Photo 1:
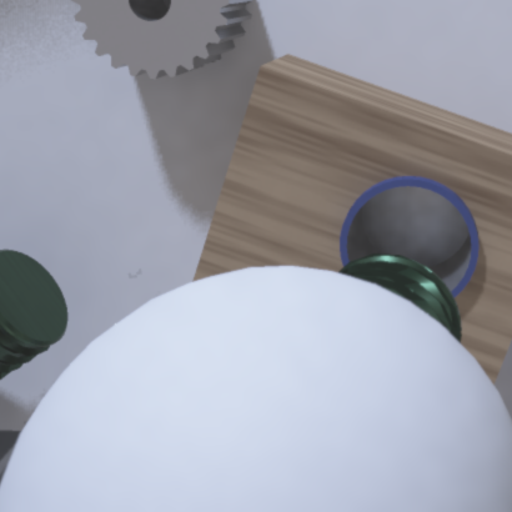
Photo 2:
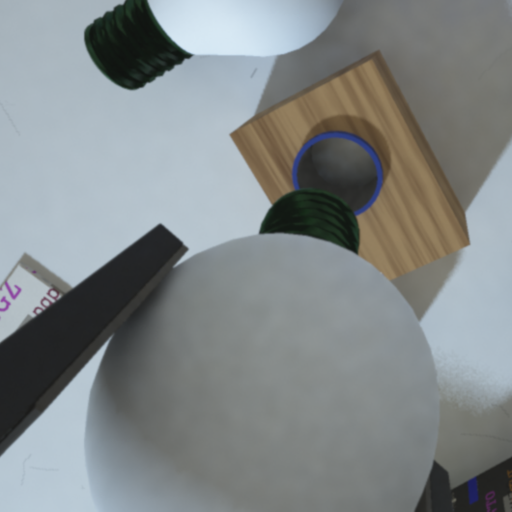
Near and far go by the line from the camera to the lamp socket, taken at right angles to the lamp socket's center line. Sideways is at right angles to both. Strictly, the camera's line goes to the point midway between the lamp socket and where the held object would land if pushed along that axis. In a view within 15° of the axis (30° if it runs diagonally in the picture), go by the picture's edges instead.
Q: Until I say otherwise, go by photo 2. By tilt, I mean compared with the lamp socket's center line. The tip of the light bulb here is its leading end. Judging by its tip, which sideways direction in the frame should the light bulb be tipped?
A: Right

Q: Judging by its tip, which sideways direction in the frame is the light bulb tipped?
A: Left

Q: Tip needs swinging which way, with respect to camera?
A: Away from the camera.
